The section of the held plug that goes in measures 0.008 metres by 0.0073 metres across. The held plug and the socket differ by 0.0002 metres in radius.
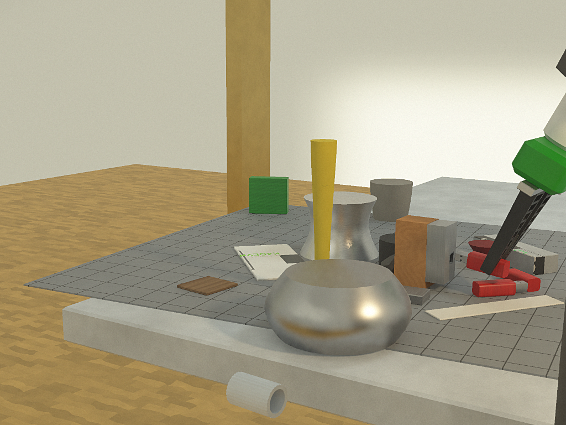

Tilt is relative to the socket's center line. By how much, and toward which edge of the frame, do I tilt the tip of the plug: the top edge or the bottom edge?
6.9° toward the bottom edge

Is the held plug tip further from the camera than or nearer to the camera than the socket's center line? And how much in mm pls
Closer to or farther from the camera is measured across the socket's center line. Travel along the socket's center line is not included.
Unclear from this view: somewhere between 2.0 mm nearer and 8.0 mm further. I'd look again from closer, or from another side.

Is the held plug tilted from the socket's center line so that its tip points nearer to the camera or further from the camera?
Further

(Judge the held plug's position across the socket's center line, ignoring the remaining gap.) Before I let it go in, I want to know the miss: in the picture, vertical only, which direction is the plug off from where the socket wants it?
Up

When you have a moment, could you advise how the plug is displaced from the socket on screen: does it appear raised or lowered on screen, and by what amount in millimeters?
Raised, 2.7 mm

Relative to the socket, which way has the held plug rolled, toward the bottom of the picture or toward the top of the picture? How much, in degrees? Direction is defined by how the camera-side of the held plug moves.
Hard to tell from this view: somewhere between 21.0 degrees up and 28.0 degrees down. I'd look again from closer, or from another side.

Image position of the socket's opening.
(451, 258)

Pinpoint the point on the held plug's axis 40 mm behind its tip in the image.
(501, 268)

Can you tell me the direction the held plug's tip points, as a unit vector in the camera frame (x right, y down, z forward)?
[-0.75, -0.22, 0.62]

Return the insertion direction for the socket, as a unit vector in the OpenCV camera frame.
[-0.83, -0.11, 0.54]

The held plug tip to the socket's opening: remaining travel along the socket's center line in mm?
4.4 mm

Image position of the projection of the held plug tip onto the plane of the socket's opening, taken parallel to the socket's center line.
(452, 254)

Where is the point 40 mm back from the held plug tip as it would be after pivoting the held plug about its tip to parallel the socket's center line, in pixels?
(504, 262)

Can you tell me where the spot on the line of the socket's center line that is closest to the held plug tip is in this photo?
(456, 258)
